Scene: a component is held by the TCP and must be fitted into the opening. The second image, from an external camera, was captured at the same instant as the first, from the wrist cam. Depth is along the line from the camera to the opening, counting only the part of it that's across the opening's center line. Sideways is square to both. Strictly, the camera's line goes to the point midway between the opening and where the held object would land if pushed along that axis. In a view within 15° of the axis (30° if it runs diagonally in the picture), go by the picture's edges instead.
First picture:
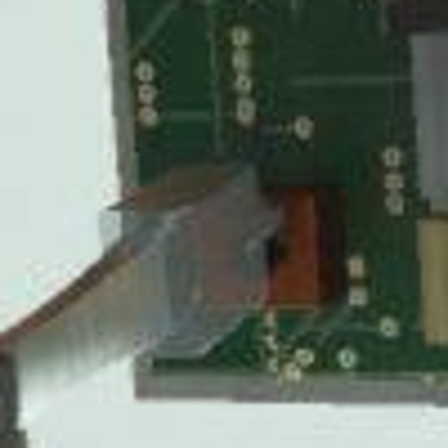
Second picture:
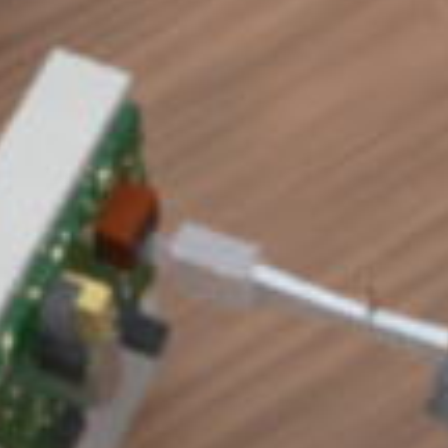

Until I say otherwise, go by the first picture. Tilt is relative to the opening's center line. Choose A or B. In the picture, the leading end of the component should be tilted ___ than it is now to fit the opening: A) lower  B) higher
A

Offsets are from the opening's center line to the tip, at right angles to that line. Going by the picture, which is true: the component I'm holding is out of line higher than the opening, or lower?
higher

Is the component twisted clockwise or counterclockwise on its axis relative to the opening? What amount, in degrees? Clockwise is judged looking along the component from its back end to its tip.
0°
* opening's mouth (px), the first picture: [253, 253]
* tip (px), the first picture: [249, 214]
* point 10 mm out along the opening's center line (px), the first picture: [188, 281]
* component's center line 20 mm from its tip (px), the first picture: [123, 301]
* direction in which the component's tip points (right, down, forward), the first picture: [0.25, -0.20, 0.95]
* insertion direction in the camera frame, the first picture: [0.30, -0.10, 0.95]
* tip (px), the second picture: [149, 244]
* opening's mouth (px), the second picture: [146, 232]
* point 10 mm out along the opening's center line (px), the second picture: [212, 256]
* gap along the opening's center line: 0.0004 m
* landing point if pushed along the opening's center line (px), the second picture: [146, 243]
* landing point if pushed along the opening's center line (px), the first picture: [251, 213]
